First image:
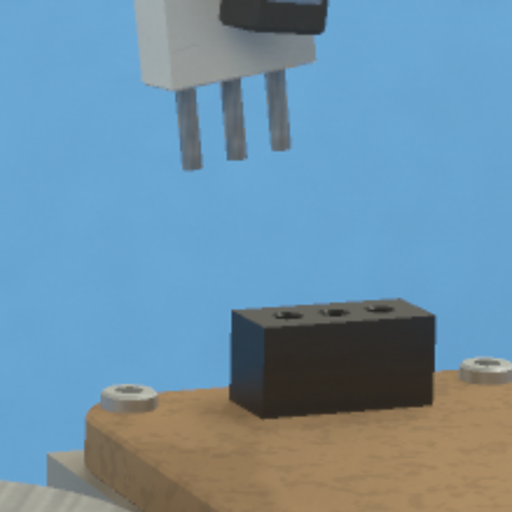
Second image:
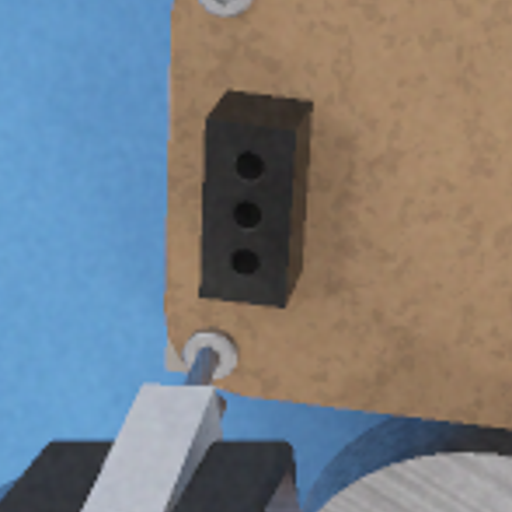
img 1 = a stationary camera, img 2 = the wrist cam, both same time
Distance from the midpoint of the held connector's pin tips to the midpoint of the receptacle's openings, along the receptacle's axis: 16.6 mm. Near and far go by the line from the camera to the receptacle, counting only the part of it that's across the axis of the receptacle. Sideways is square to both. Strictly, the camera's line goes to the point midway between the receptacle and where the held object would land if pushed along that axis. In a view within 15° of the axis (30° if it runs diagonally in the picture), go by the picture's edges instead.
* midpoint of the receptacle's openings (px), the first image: (333, 312)

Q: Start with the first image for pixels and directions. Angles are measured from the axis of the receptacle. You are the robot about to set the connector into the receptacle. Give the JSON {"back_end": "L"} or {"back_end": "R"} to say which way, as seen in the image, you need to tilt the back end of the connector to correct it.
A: {"back_end": "R"}

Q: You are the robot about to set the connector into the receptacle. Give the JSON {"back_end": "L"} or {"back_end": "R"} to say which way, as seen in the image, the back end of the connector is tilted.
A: {"back_end": "L"}

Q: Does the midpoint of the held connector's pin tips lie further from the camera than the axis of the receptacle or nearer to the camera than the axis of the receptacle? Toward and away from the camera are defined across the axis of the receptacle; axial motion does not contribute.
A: nearer

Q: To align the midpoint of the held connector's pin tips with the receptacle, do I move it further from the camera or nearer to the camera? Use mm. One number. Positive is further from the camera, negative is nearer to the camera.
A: 5.7
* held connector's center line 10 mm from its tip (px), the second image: (188, 472)

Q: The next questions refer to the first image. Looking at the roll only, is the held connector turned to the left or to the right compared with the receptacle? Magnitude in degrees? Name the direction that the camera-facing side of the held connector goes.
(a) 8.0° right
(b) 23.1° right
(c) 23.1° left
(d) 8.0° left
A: a
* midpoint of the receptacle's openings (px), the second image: (246, 216)
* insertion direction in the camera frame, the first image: [-0.01, 0.96, 0.28]
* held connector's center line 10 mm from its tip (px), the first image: (228, 58)
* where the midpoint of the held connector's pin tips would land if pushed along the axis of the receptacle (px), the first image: (233, 322)
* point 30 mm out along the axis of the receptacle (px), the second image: (166, 356)

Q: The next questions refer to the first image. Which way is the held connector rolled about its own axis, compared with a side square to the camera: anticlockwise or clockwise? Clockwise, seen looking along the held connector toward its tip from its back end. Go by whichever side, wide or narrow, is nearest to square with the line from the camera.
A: anticlockwise
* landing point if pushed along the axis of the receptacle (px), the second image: (253, 323)
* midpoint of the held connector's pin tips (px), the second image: (216, 403)
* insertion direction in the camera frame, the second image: [0.00, -0.41, 0.91]
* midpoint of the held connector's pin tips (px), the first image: (237, 158)
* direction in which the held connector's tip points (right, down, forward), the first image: [0.11, 0.94, 0.32]
